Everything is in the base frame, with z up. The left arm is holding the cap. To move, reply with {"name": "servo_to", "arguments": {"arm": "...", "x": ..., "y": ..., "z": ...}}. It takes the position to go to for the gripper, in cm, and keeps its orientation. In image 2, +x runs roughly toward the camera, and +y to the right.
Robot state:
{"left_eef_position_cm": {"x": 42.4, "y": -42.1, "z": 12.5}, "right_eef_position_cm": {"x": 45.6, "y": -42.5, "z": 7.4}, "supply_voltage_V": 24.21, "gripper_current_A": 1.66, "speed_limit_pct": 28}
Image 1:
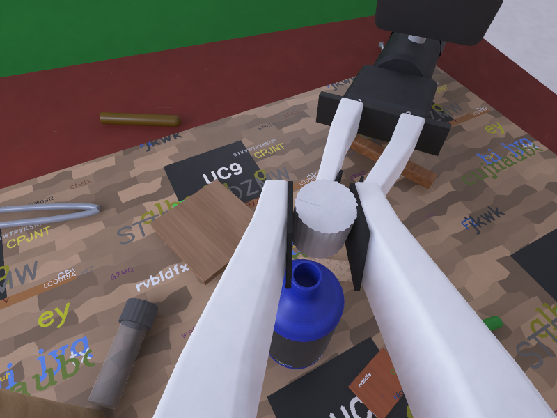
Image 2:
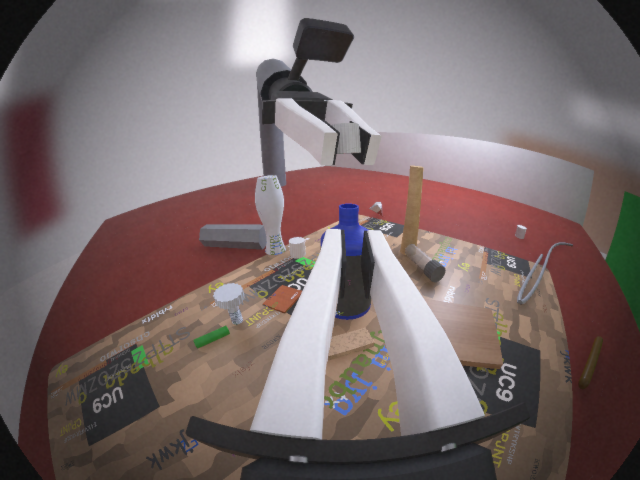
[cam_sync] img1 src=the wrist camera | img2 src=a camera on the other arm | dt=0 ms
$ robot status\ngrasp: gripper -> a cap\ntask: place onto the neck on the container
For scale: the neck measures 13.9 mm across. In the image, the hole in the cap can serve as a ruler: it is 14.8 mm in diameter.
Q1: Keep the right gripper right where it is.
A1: {"name": "servo_to", "arguments": {"arm": "right", "x": 45.6, "y": -42.5, "z": 7.4}}
